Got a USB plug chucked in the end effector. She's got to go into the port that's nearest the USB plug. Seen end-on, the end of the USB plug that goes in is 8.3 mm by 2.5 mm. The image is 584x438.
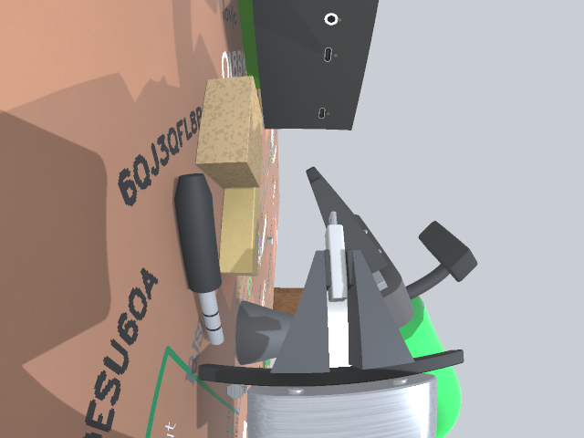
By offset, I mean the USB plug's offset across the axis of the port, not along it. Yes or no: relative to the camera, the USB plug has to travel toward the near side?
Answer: No
